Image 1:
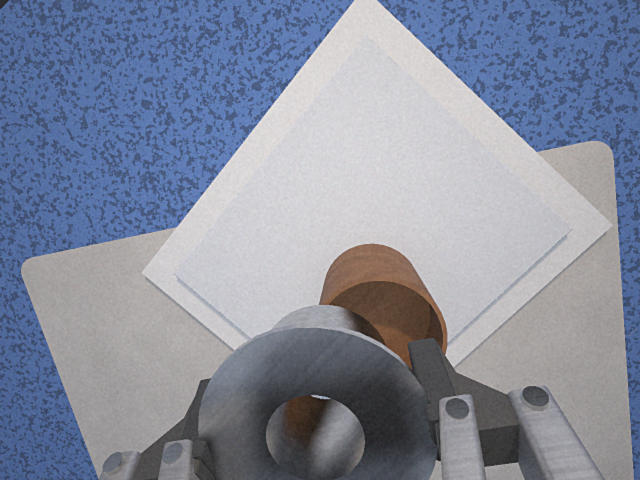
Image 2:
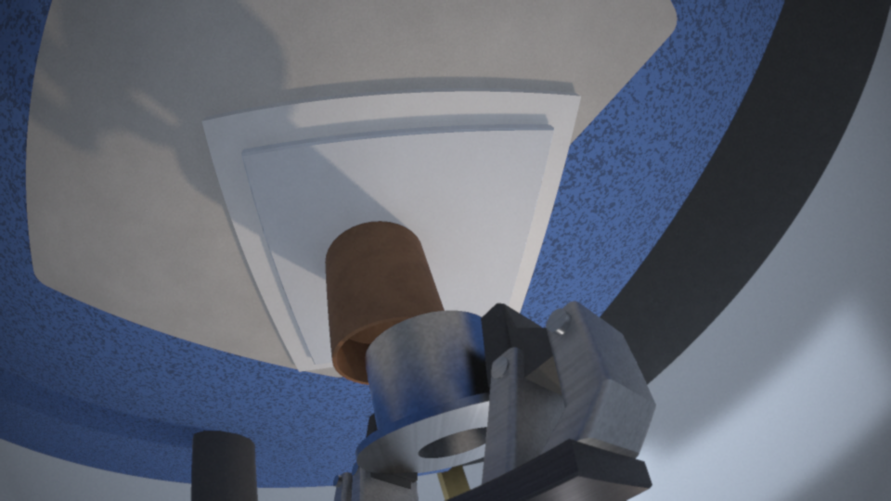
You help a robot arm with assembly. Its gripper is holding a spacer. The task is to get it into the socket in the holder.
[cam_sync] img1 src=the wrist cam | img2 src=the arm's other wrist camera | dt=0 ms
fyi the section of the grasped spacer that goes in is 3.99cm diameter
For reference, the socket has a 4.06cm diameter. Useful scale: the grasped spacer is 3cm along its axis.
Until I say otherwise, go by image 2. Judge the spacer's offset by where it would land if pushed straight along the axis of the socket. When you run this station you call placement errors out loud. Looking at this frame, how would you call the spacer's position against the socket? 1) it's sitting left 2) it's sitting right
2
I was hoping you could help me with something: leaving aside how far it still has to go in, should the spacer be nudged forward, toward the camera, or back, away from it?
back
